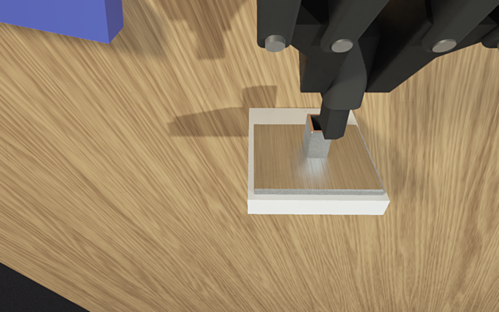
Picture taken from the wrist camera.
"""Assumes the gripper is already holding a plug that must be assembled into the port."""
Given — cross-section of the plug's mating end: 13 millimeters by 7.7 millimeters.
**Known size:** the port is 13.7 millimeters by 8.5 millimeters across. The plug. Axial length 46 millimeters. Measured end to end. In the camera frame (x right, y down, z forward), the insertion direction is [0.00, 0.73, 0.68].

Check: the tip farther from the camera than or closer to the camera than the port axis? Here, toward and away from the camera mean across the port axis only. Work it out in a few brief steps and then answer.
Tip at (331, 129), port at (319, 122)
Gap along the axis ≈ 21.2 mm
Pushed straight in, it lands at (322, 167)
Its miss has a component of 43.5 px closer to the camera
Scale that way ≈ 1.31 px/mm
Offset = 43.5 / 1.31 = 33.2 mm
Final answer: Closer
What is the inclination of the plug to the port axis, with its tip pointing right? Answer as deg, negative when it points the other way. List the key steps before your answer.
Tip at (331, 129)
20 mm back along its center line: (340, 84)
If it were straight, that would be at (341, 84)
The difference has a component of 1.0 px left
At about 2.93 px/mm, that's 1.0 / 2.93 = 0.3 mm
Its rear end leans asin(0.3 / 20) = 1° that way, so its tip points right
Final answer: +1
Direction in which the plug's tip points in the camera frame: [0.01, 0.75, 0.66]
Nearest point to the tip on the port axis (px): (326, 86)
